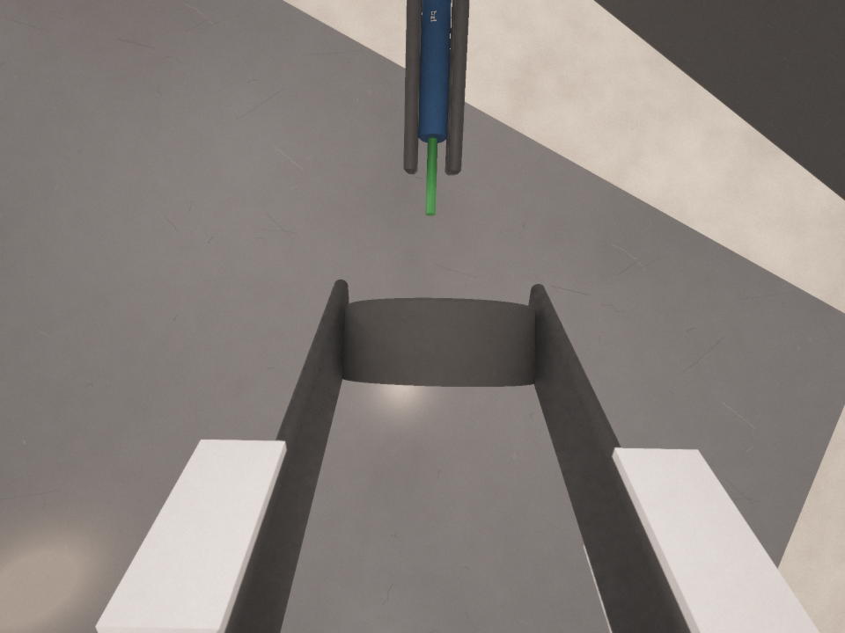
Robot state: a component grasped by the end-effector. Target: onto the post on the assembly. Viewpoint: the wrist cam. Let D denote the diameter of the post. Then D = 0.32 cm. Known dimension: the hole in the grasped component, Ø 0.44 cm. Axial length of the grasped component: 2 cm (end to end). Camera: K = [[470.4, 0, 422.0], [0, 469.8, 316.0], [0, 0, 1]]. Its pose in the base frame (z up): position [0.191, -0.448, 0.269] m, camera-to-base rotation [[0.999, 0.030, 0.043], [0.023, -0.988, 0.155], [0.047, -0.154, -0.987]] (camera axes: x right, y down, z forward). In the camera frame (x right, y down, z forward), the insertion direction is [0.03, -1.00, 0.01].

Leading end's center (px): (439, 308)
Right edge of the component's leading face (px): (533, 310)
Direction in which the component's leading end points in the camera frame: [0.02, -1.00, 0.08]
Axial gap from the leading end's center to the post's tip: 30.2 mm
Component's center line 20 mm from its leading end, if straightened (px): (437, 378)
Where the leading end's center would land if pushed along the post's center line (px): (442, 203)
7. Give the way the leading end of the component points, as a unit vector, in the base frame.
[0.00, 1.00, 0.08]
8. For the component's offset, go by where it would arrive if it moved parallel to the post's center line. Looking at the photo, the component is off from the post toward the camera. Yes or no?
Yes
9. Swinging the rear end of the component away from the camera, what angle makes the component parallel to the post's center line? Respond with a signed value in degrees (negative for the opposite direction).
+4
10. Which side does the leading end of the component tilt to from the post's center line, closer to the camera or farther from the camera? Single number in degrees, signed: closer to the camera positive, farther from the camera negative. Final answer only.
-4
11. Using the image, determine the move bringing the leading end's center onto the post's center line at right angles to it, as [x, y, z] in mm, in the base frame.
[-2.5, 2.2, -15.0]
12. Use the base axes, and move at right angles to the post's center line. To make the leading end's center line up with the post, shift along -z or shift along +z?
-z
